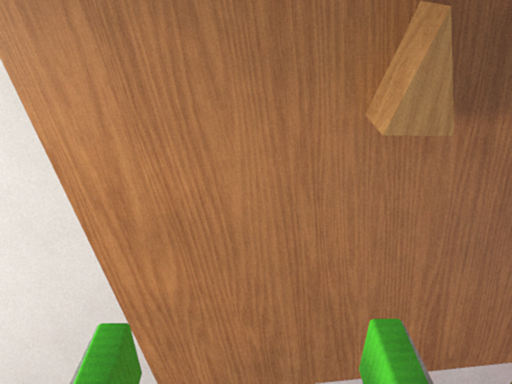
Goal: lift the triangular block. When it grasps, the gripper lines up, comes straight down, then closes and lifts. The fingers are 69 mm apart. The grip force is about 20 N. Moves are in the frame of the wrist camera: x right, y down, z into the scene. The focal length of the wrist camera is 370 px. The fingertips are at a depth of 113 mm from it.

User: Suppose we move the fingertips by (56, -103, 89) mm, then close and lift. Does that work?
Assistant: No

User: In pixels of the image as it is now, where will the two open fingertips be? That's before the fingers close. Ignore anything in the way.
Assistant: (292, 90) and (418, 89)

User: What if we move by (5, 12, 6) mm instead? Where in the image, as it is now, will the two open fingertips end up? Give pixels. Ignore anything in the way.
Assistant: (157, 380) and (373, 376)
